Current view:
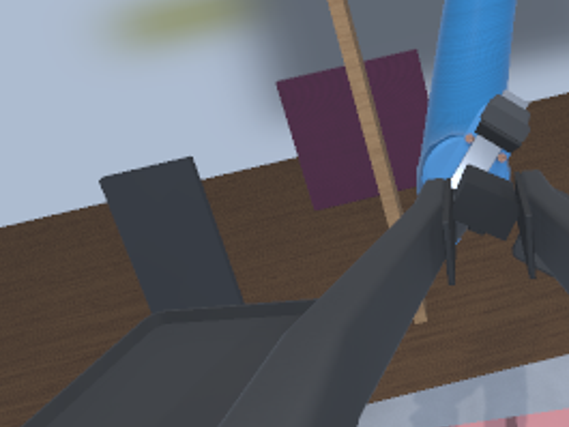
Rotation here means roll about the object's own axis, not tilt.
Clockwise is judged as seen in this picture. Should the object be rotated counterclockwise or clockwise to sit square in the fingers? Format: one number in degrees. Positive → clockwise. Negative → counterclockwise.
-29
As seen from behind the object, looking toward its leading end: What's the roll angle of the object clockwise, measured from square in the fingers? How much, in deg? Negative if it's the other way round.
29
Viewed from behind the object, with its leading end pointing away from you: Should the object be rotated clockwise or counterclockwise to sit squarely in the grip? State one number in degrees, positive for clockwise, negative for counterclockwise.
-29
